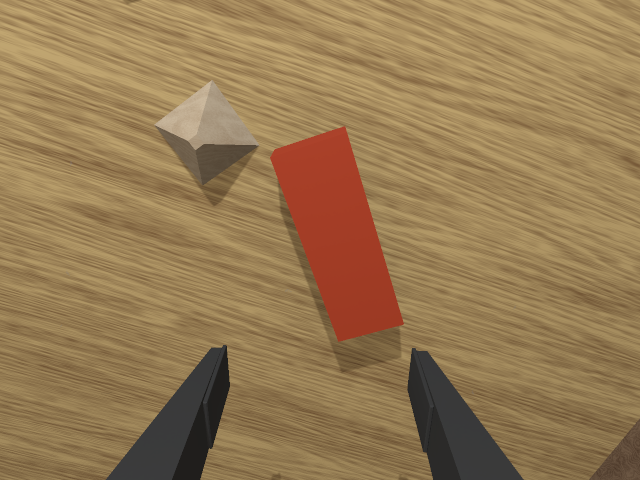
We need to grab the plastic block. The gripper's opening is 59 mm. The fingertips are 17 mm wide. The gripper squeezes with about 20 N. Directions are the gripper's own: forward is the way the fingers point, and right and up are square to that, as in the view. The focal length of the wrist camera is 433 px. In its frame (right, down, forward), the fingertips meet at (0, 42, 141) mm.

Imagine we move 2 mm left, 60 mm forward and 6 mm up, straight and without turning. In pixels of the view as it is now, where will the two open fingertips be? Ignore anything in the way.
(249, 269) and (381, 271)

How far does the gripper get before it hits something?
About 54 mm

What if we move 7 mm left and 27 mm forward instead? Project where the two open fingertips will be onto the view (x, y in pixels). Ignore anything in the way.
(224, 319) and (377, 321)

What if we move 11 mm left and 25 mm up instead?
(187, 299) and (380, 302)

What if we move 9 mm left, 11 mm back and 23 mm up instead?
(184, 322) and (393, 326)

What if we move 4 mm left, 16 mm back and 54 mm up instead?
(185, 228) and (427, 232)

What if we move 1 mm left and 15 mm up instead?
(223, 327) and (411, 330)

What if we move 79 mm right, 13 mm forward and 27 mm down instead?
(449, 405) and (606, 407)

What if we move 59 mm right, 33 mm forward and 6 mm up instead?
(396, 302) and (547, 304)

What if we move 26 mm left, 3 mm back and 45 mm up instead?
(122, 240) and (332, 243)
